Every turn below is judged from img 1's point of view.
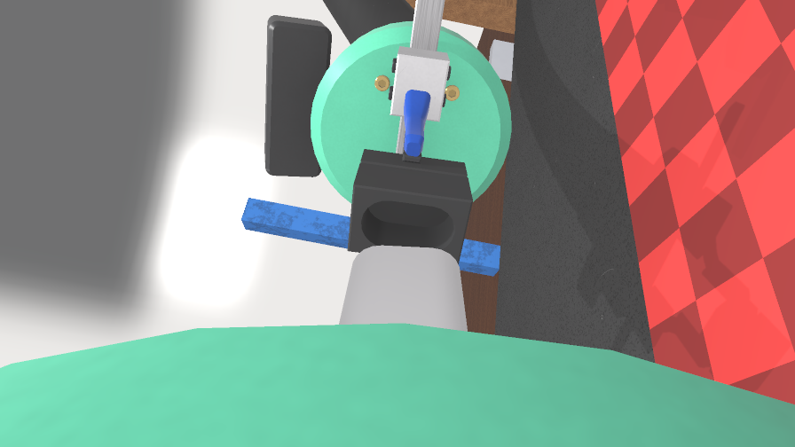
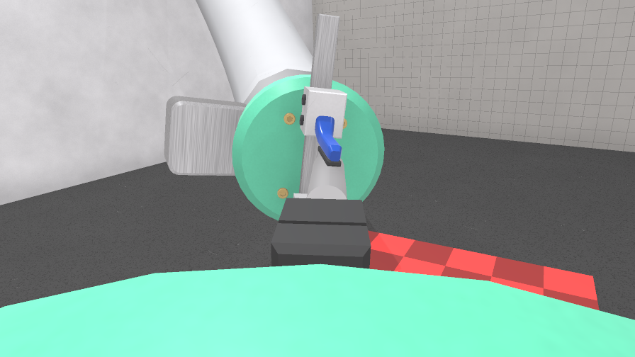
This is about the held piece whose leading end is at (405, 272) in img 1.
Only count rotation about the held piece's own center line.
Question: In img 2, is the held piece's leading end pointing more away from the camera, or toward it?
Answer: toward
